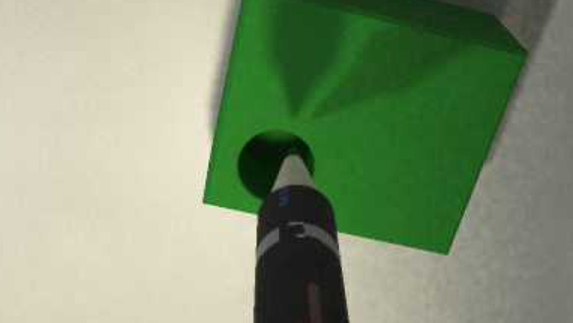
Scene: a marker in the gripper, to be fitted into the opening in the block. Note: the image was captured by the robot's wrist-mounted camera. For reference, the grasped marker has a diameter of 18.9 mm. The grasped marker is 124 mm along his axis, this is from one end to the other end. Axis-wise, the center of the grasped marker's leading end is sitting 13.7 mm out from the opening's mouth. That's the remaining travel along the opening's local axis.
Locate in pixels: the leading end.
[292, 149]
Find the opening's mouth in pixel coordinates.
[276, 167]
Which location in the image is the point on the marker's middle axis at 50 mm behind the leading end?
[296, 229]
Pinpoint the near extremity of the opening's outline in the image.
[275, 130]
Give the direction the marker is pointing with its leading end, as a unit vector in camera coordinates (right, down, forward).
[-0.02, -0.54, 0.84]
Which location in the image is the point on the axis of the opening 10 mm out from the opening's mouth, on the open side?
[276, 180]
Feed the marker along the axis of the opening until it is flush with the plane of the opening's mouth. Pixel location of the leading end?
[291, 132]
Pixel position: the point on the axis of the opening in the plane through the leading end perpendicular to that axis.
[276, 185]
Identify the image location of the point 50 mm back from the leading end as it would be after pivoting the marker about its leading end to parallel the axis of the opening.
[296, 229]
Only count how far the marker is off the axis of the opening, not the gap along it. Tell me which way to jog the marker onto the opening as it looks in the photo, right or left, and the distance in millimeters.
Left, 5 millimeters
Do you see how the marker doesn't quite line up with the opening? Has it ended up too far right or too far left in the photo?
It's ended up too far right.
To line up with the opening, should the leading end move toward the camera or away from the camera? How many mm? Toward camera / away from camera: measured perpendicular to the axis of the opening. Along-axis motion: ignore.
away, 11 mm
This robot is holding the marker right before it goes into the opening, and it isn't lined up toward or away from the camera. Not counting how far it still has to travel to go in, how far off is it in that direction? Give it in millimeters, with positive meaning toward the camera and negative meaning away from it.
+11 mm
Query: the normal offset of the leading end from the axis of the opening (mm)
12 mm
